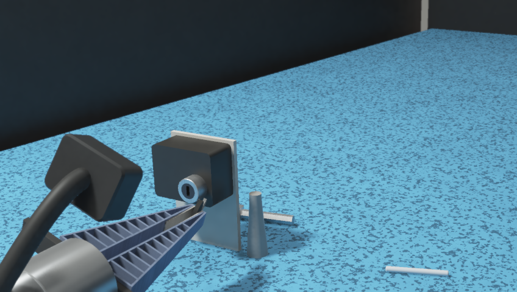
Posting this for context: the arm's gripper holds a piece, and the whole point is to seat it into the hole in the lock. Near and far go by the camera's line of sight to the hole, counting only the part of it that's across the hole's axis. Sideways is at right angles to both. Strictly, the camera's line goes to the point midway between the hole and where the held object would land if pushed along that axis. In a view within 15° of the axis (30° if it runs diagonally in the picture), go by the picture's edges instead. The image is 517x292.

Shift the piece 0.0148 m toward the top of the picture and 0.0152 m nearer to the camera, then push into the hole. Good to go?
No. That move goes the wrong way. Swing the piece's back end 11 deg toward the top of the picture and 19 deg further from the camera, pivoting on its tip. Turn it 20 deg anticlockwise, as seen from its back end. Move the piece 0.0148 m toward the top of the picture and 0.0152 m further from the camera. Then push it straight in.

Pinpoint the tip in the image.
(205,201)

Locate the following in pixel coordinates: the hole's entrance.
(187,191)

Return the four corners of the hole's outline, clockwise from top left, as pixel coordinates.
(186,185), (189,186), (189,196), (186,195)

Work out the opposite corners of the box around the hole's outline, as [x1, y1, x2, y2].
[186, 185, 189, 196]

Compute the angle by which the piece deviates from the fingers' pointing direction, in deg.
22 deg

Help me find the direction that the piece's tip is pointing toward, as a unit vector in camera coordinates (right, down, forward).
[0.19, -0.29, 0.94]

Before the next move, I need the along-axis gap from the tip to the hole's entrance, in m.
0.0028 m

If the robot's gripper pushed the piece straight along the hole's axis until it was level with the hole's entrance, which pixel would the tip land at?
(207,199)

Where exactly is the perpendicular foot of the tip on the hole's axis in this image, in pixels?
(186,192)

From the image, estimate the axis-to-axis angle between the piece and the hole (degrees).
22 deg
